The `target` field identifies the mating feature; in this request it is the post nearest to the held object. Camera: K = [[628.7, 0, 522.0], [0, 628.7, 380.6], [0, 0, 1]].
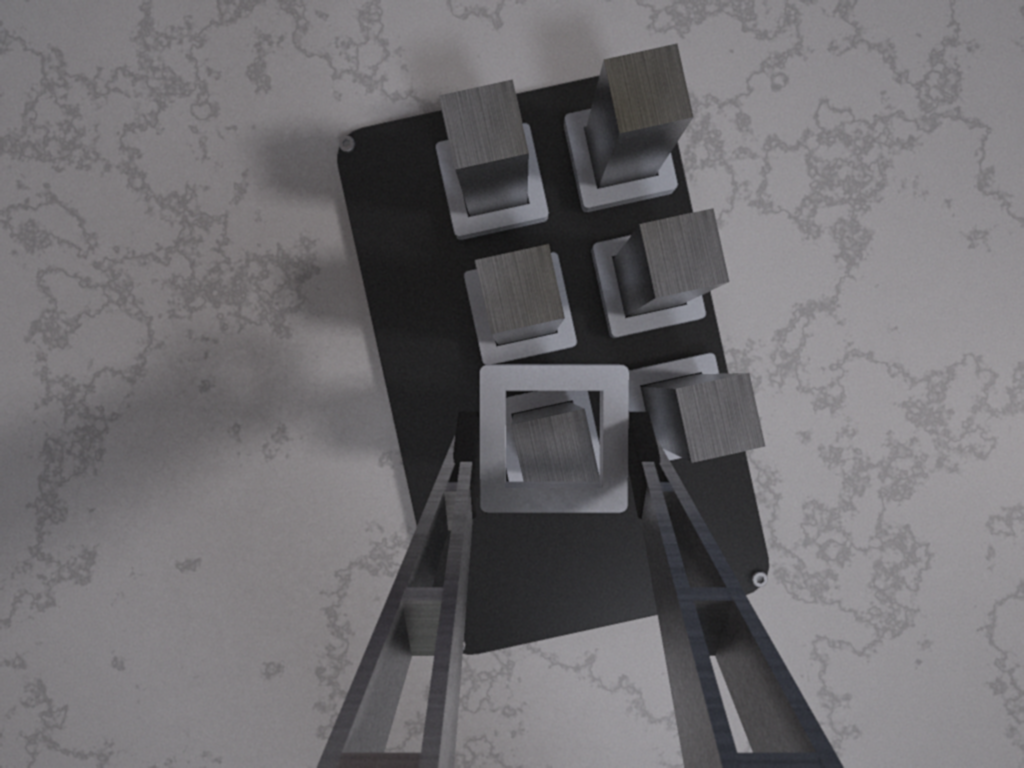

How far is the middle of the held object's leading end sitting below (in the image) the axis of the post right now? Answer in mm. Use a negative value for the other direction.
-7.3
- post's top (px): (556, 453)
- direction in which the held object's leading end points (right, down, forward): [0.00, -0.06, 1.00]
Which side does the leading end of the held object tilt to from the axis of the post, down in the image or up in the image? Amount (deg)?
3° up
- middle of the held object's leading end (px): (552, 435)
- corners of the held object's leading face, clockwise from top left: (481, 364), (624, 364), (622, 505), (482, 505)
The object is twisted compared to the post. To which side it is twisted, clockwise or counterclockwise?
Clockwise
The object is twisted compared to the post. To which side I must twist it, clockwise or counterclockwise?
Counterclockwise
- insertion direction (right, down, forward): [0.00, 0.00, 1.00]
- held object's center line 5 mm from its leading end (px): (553, 438)
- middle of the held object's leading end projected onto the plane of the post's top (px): (548, 427)
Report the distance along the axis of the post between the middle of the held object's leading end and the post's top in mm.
Can't tell exactly from nearly end-on: probably 11 to 30 mm. A side view would settle it.
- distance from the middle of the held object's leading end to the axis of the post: 7.6 mm
